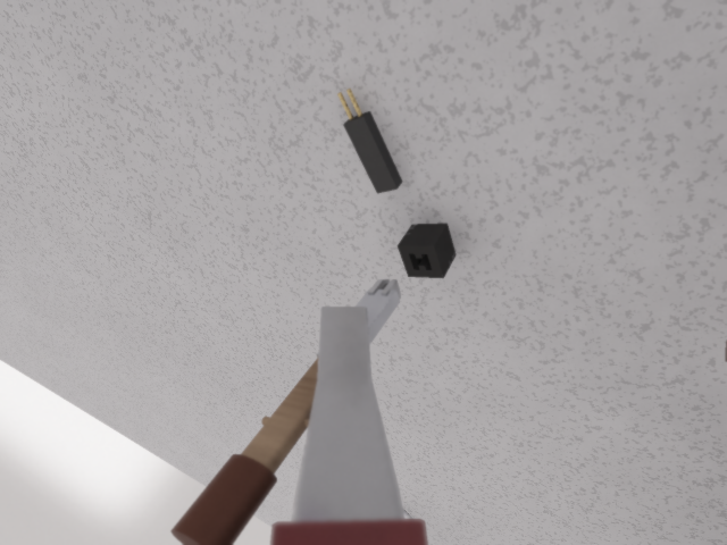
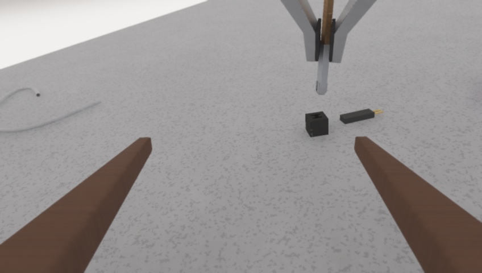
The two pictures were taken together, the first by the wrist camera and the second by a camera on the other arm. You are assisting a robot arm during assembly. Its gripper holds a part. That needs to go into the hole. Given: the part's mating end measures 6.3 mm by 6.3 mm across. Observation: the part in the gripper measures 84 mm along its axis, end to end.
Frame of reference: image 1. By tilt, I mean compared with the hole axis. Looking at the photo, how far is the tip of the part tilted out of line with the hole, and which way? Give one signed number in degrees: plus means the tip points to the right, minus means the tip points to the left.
3.3°
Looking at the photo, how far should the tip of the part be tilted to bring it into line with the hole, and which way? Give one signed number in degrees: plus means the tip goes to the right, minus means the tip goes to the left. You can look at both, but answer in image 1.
-3.3°
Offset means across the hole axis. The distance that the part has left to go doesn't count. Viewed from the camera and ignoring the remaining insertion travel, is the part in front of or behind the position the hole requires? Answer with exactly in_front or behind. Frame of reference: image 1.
in_front
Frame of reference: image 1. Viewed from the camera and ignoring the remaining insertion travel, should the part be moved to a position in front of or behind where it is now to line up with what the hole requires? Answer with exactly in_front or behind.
behind
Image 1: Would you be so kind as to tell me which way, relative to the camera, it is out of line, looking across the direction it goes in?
Toward the camera
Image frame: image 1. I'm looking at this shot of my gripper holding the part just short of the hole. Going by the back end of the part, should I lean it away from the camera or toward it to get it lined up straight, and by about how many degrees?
Away from the camera, 4.2°
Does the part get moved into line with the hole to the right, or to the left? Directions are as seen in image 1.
right
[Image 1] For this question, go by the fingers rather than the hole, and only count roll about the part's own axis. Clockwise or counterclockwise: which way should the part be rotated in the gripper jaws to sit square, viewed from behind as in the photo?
Clockwise
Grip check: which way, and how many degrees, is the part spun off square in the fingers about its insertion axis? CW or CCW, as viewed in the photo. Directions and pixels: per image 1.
CCW 21.7°
